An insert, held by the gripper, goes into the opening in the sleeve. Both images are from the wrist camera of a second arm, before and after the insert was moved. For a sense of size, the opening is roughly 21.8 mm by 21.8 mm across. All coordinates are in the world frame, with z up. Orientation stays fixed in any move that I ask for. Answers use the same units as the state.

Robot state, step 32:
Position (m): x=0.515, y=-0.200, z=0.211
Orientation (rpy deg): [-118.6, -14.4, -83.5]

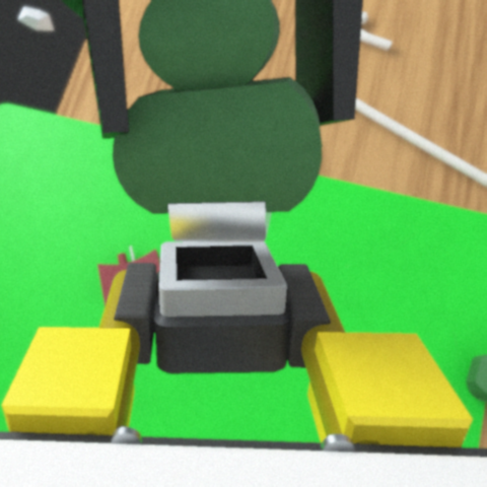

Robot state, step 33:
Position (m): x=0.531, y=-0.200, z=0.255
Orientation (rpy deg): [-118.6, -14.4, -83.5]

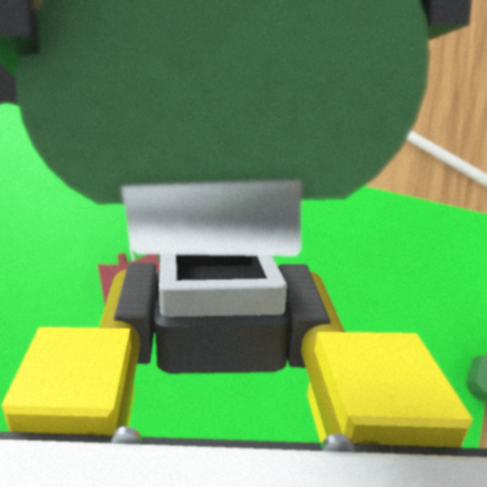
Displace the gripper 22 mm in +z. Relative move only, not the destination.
x=0.000, y=0.000, z=0.022
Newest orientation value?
[-118.6, -14.4, -83.5]
